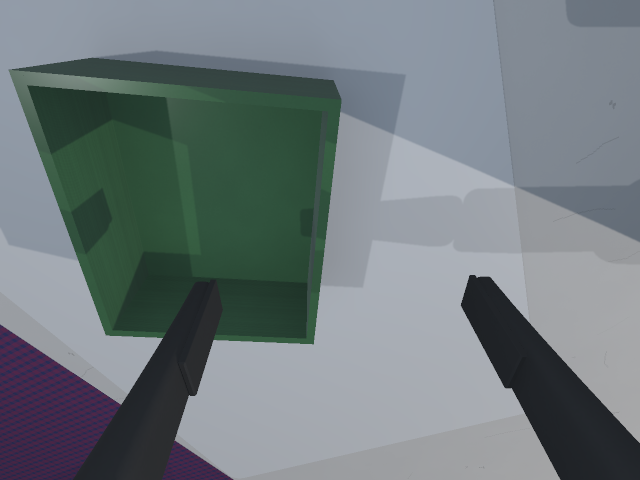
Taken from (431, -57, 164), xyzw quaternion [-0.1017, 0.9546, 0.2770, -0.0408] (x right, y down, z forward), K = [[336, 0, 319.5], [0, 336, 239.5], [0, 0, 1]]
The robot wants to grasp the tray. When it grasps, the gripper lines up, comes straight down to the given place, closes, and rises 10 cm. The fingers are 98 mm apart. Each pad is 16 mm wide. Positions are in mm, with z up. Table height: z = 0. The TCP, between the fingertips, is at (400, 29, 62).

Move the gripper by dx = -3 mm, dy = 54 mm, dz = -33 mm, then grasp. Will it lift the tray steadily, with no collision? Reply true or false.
false

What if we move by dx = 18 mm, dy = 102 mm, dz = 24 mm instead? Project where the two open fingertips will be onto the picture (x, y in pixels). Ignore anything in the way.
(157, 478) and (358, 472)

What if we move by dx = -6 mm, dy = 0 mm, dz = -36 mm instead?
(249, 247) and (447, 243)

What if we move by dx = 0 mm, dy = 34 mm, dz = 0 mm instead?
(215, 349) and (431, 345)

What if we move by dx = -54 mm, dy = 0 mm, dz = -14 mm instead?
(347, 292) and (561, 288)

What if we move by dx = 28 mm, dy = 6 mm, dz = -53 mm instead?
(188, 226) and (372, 223)

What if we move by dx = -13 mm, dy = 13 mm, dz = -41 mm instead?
(260, 263) and (445, 260)

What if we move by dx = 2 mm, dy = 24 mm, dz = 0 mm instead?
(210, 334) and (435, 329)

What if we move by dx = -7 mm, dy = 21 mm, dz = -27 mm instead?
(244, 291) and (438, 287)
